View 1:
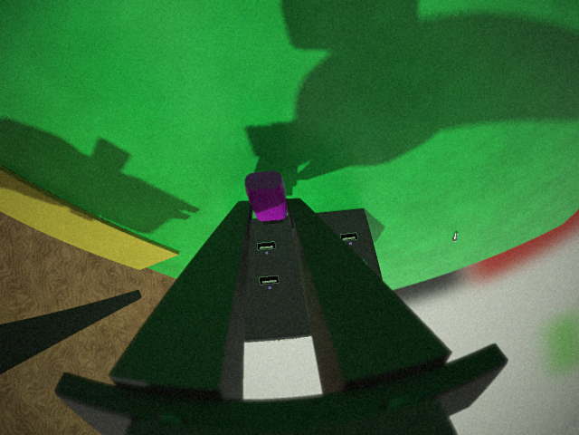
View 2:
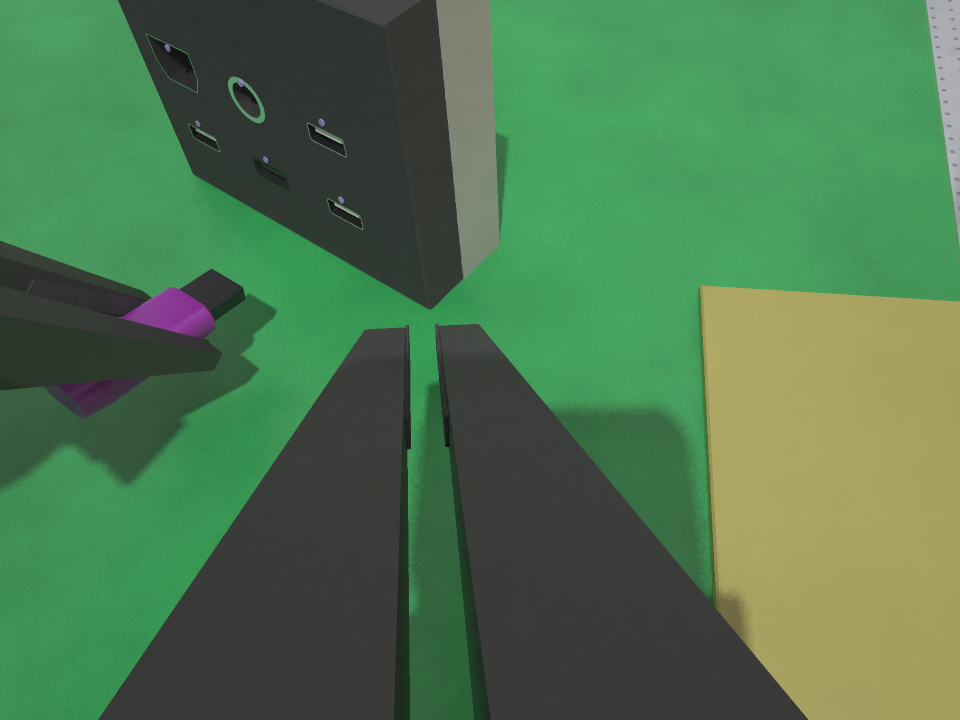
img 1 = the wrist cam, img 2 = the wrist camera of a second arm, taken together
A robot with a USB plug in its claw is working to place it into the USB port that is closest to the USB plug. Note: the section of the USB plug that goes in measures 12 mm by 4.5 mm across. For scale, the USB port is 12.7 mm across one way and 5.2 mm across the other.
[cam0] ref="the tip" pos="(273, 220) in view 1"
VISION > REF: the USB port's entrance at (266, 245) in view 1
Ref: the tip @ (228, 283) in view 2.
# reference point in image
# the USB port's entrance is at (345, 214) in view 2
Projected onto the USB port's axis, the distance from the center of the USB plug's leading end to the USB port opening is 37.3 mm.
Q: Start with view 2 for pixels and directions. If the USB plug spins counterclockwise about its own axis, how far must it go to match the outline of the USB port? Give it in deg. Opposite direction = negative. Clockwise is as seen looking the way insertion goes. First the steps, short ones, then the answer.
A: Across its tip, its midline runs from (213, 274) to (245, 293)
Matched to the USB port, that would run from (213, 274) to (244, 292)
So it's rolled about 2° clockwise
Answer: 2
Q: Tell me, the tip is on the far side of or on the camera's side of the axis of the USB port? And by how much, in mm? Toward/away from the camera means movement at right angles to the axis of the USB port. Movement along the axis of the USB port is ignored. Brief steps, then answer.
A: View 2: tip at (228, 283), USB port at (345, 214)
View 1: tip at (273, 220), USB port at (266, 245)
Let g be the gap along the axis, d the offset away from view 2's camera, and s the offset downward in view 2
s ≈ -5.2 mm
In view 2 it looks 35.4 mm out along the axis: 0.89 g + 0.45 d + 0.01 s = 35.4
In view 1 it looks 7.0 mm across the axis (right is positive): 0.76 d - 0.65 s = 7.0
Solving: g = 37.4 mm, d = 4.8 mm
Answer: far side, 4.8 mm
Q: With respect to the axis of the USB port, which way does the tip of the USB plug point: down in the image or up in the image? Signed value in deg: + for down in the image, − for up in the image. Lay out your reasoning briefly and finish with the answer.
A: Tip at (228, 283)
30 mm back along its center line: (134, 347)
If it were straight, that would be at (137, 357)
The difference has a component of 9.1 px up in the image
At about 4.26 px/mm, that's 9.1 / 4.26 = 2.1 mm
Its tail end leans asin(2.1 / 30) = 4° that way, so its tip points down in the image
Answer: 4
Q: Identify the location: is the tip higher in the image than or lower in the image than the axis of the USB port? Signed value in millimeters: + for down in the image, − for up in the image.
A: -5.2
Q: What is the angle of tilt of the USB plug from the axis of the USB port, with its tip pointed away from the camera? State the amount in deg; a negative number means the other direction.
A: 8
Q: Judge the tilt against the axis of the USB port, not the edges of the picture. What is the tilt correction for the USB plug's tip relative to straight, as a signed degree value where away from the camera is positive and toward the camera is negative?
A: -8°
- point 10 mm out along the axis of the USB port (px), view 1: (265, 240)
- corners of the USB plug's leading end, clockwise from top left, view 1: (262, 217), (282, 215), (283, 222), (263, 224)
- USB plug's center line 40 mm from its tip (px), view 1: (265, 190)
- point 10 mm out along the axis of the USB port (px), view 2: (320, 234)
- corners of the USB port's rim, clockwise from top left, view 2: (327, 198), (360, 216), (363, 229), (331, 212)
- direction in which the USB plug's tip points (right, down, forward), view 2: [0.57, -0.57, 0.59]
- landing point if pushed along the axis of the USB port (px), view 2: (327, 204)
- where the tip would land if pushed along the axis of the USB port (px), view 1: (275, 245)
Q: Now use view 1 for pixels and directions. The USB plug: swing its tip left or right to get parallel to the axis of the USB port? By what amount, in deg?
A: left, 3 deg
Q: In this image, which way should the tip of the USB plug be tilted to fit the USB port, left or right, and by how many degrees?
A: Left, 3 degrees
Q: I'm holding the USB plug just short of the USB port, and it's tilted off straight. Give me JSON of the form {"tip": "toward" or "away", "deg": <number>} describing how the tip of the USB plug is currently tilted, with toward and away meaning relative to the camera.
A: {"tip": "away", "deg": 9}
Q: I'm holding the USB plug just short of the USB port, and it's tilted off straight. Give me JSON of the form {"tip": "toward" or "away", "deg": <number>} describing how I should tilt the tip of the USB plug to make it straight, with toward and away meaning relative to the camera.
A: {"tip": "toward", "deg": 9}
